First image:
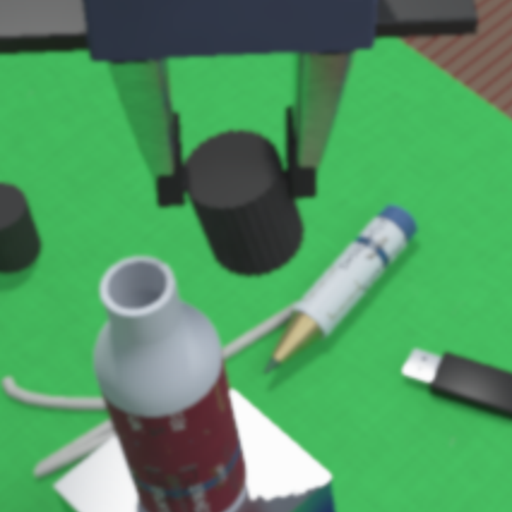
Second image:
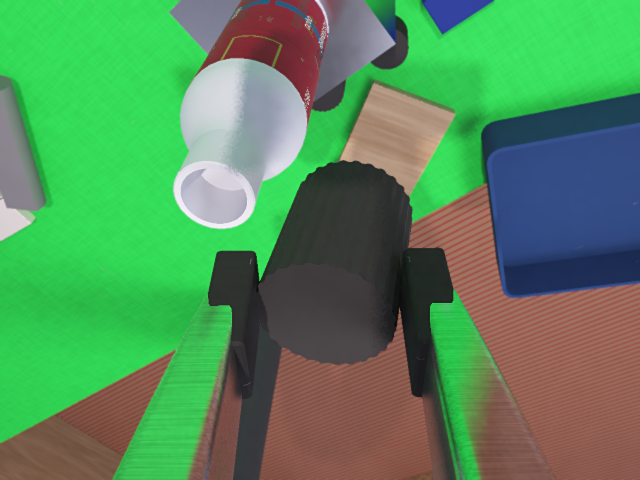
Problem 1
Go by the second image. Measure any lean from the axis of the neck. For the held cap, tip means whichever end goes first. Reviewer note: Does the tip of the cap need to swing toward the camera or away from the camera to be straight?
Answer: The tip needs to swing 2° away from the camera.

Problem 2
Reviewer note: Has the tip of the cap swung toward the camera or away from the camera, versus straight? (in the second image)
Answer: The tip has swung 2° toward the camera.

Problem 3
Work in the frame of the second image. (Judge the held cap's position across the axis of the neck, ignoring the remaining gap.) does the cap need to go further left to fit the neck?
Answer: yes

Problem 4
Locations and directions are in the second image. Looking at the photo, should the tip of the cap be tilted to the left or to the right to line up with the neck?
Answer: To the left.

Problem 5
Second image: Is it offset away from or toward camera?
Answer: Toward

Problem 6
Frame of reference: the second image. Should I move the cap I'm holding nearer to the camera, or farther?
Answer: I should move it farther.

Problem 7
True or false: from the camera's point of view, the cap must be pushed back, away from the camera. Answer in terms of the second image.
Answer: True
